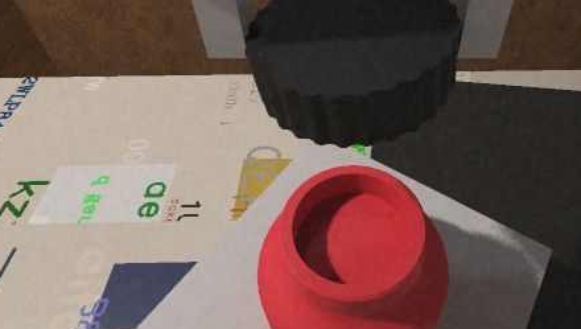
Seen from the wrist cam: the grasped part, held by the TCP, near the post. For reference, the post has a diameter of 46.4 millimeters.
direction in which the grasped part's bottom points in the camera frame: [0.11, 0.71, 0.70]
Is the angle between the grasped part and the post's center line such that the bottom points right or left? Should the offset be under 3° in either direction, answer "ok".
right
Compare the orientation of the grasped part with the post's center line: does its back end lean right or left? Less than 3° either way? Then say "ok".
left
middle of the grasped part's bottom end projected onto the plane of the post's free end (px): (355, 169)
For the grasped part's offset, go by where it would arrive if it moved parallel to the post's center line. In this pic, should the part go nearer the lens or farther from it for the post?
Nearer
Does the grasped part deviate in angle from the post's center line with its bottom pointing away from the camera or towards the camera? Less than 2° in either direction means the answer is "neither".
neither
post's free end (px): (353, 223)
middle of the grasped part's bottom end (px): (356, 72)
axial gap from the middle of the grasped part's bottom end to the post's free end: 44 mm
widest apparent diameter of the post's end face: 144 px
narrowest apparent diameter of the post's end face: 130 px
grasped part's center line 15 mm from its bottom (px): (350, 26)
